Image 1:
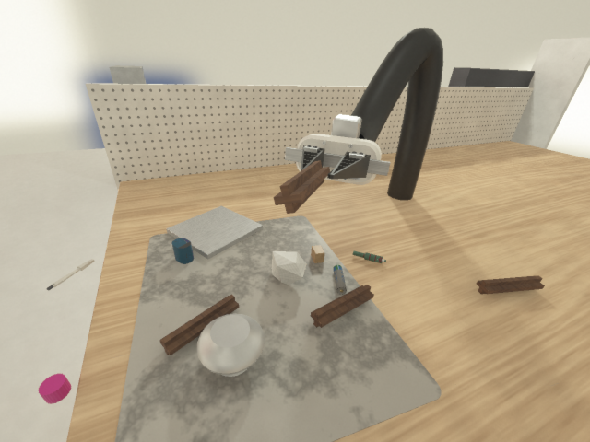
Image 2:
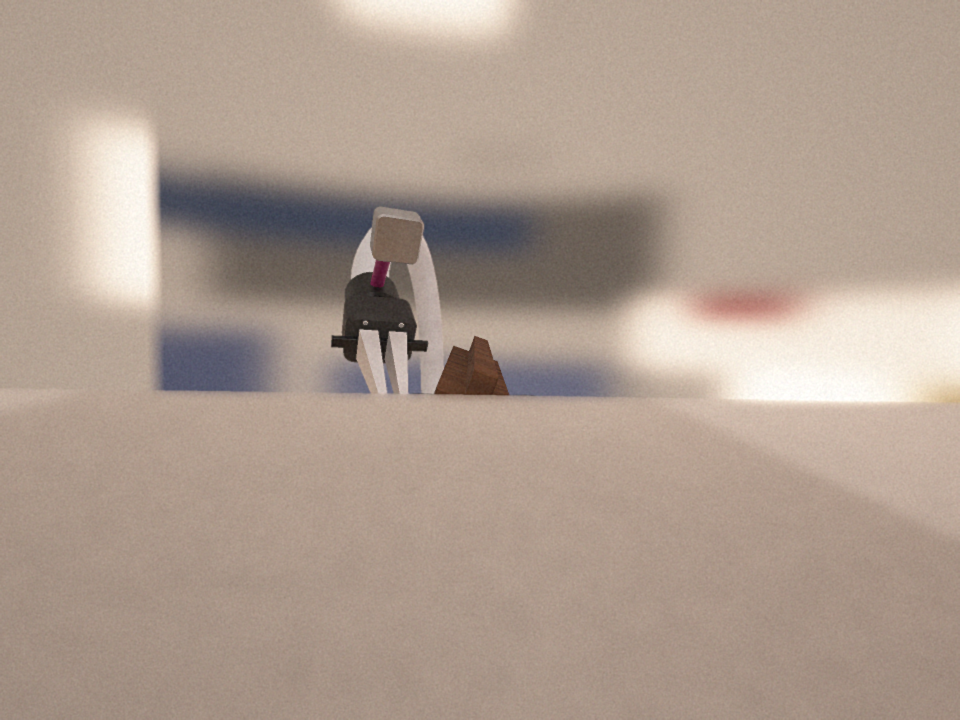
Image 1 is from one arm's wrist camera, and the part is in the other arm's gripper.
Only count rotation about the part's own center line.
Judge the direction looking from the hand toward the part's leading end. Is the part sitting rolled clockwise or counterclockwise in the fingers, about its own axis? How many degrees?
18.8 degrees clockwise
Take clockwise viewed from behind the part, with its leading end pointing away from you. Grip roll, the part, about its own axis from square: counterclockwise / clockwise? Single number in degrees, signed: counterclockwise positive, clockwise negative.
-18.8
